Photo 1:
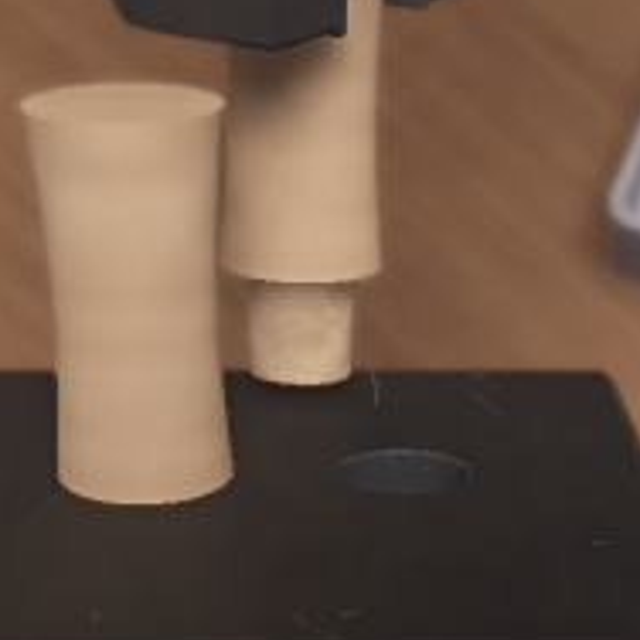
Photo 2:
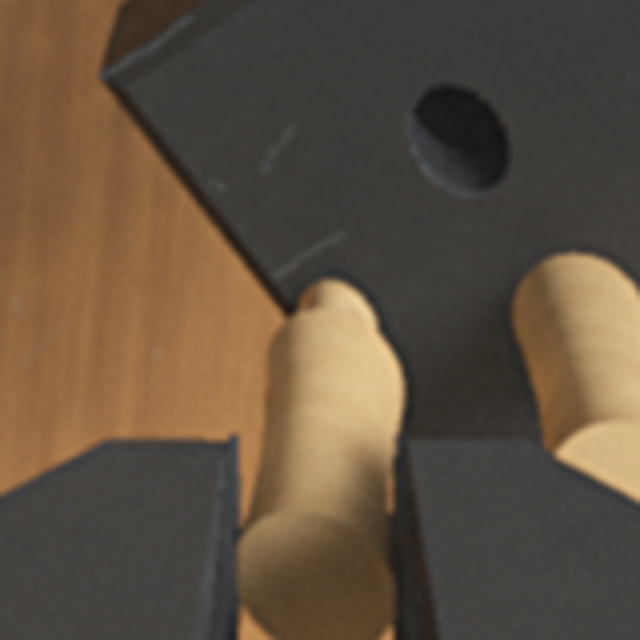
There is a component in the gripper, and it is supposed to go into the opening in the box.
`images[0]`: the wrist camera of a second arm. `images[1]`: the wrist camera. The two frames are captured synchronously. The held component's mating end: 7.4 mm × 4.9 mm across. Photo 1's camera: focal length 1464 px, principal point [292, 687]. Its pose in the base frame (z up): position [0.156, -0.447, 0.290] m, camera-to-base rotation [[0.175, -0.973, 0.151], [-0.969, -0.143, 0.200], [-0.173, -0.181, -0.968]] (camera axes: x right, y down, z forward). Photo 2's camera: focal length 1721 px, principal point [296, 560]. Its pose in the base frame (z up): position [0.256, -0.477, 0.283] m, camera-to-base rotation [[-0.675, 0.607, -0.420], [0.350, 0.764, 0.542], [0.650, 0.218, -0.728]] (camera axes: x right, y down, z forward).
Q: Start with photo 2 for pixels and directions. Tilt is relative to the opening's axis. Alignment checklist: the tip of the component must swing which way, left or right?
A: left
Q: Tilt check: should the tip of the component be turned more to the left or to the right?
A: left
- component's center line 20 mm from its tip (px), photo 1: [301, 64]
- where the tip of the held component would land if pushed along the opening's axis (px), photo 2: [339, 319]
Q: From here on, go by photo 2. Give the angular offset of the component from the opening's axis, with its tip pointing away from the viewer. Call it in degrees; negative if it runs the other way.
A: -1.5
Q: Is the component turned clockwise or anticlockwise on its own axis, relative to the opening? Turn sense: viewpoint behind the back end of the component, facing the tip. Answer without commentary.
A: clockwise
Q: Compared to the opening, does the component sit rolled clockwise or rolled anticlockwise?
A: clockwise
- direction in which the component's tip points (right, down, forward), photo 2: [0.07, -0.61, 0.79]
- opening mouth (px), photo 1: [402, 471]
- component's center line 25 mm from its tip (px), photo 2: [319, 539]
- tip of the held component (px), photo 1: [299, 372]
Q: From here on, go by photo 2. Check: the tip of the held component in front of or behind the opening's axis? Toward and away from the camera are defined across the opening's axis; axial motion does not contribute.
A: behind
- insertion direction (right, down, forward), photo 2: [0.01, -0.58, 0.81]
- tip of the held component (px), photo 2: [339, 324]
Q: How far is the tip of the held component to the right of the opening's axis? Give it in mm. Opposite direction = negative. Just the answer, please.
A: -9.1
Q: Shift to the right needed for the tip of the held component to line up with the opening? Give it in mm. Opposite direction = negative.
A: 9.1
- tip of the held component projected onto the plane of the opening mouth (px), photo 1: [299, 380]
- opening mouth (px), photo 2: [460, 141]
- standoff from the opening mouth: 0.7 mm
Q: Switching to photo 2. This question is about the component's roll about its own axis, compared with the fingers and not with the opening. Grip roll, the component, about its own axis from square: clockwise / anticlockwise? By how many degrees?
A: anticlockwise, 24.5°
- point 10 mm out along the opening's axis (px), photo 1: [410, 317]
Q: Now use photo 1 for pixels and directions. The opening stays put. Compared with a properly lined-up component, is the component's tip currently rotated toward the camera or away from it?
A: The tip is rotated 3.7° toward the camera.
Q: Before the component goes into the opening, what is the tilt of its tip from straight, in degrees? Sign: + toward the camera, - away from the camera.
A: +3.7°
